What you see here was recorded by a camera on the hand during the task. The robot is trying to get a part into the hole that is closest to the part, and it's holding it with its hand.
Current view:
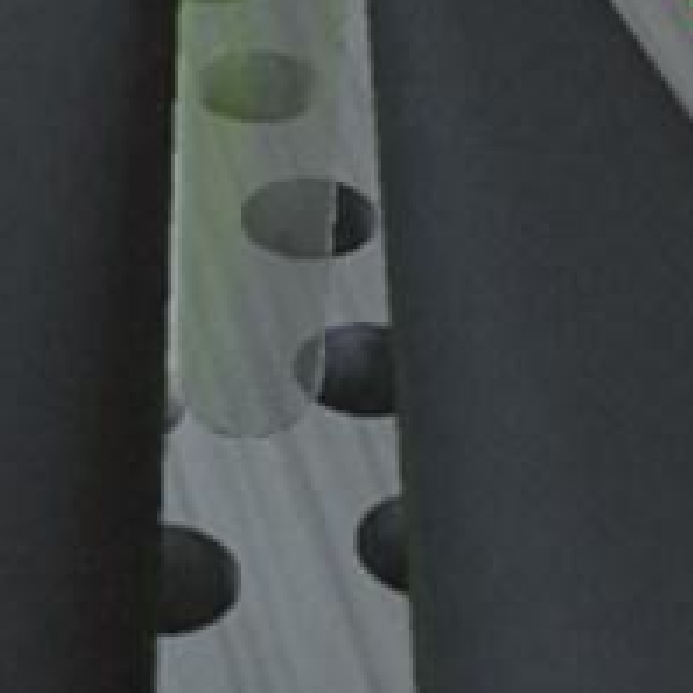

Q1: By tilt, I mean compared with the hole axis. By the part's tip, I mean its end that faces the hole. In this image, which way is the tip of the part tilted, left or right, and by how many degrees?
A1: Left, 2 degrees
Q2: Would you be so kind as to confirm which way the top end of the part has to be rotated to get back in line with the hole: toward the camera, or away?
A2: Away
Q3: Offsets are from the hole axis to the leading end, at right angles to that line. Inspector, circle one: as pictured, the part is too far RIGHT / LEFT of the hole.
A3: Right
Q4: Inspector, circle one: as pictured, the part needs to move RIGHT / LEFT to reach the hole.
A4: Left
